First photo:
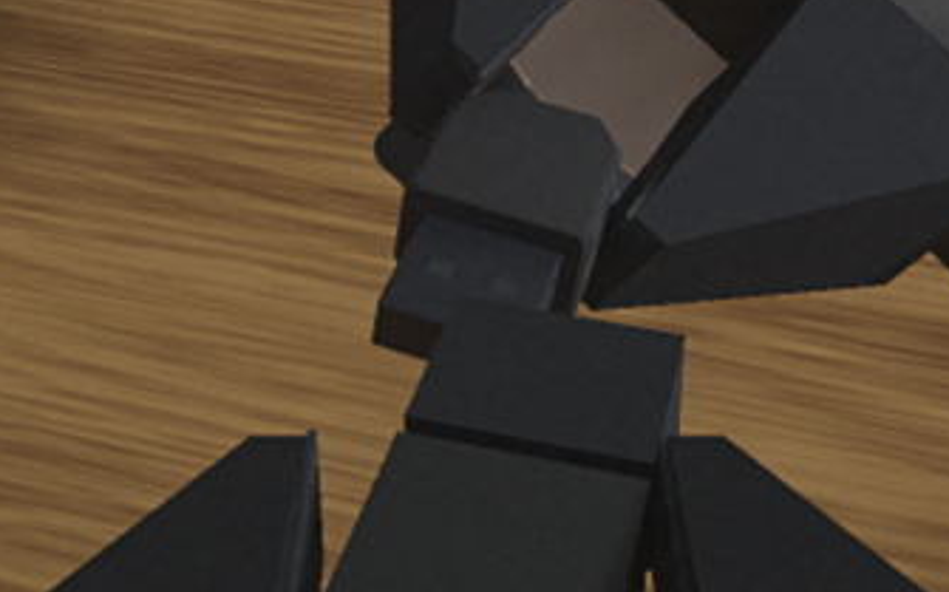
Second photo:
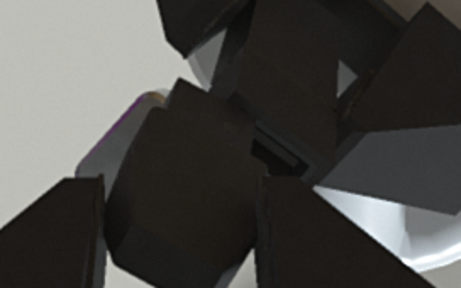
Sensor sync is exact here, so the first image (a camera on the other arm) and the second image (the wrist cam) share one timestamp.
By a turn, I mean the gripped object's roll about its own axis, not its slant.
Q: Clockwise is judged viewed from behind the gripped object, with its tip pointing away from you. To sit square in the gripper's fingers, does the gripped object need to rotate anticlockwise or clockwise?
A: Anticlockwise
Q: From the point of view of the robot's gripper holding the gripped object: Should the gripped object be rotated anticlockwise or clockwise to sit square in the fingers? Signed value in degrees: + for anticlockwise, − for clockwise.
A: 26
